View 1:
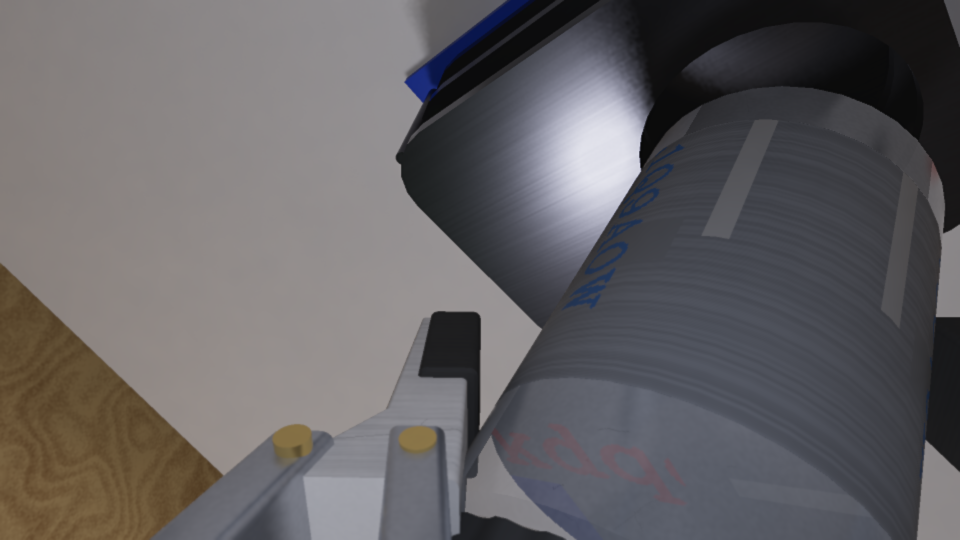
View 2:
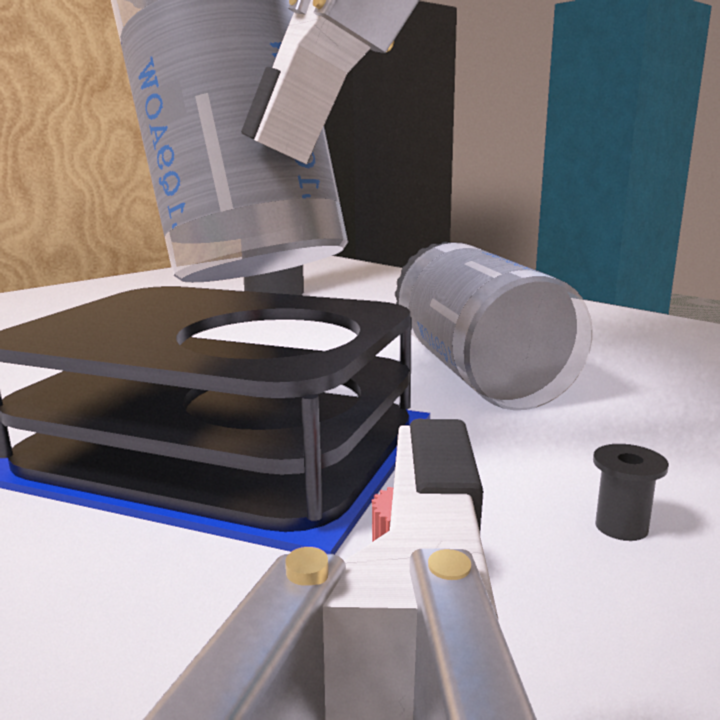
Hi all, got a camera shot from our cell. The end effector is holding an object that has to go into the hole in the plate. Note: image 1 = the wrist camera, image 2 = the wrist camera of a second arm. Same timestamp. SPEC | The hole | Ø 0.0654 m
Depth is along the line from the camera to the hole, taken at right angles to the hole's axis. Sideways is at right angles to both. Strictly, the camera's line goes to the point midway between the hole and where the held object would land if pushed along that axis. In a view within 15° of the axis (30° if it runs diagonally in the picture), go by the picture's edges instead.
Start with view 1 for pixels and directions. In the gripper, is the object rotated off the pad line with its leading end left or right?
right
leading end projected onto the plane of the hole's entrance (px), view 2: (267, 329)
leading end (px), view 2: (263, 265)
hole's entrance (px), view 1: (770, 149)
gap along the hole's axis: 23.5 mm
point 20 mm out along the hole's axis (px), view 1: (782, 197)
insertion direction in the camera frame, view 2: [0.01, 0.94, 0.33]
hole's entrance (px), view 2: (269, 330)
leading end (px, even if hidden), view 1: (777, 206)
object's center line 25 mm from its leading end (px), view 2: (247, 194)
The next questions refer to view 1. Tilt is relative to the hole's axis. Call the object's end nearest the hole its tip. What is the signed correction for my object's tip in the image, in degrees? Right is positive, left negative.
-18°
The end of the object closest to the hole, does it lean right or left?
It leans right.
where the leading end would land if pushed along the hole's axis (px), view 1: (763, 149)
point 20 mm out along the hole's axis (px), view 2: (266, 275)
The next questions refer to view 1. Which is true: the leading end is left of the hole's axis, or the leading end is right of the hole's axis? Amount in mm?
1.5 mm left
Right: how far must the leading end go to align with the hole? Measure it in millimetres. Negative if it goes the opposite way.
1.5
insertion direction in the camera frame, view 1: [0.20, -0.70, 0.69]
